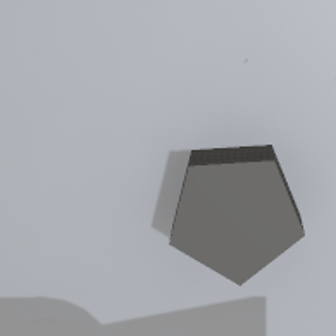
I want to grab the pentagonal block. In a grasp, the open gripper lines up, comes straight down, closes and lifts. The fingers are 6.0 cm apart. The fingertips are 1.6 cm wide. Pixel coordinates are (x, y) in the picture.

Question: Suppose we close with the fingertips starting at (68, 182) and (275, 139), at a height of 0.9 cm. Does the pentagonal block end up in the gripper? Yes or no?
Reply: No
